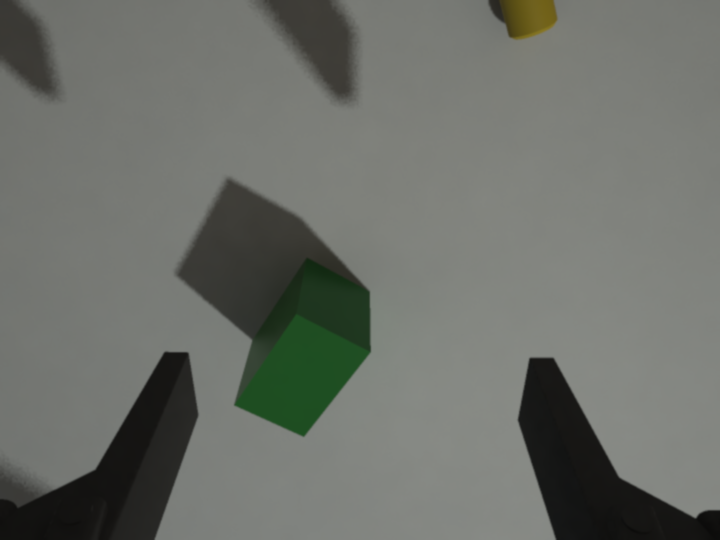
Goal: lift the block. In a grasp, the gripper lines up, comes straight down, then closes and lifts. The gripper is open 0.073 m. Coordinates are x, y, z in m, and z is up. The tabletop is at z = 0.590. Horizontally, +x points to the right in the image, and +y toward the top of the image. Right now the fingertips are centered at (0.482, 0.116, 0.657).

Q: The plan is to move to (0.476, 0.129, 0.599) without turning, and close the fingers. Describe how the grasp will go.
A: The fingers miss it, and close on air.
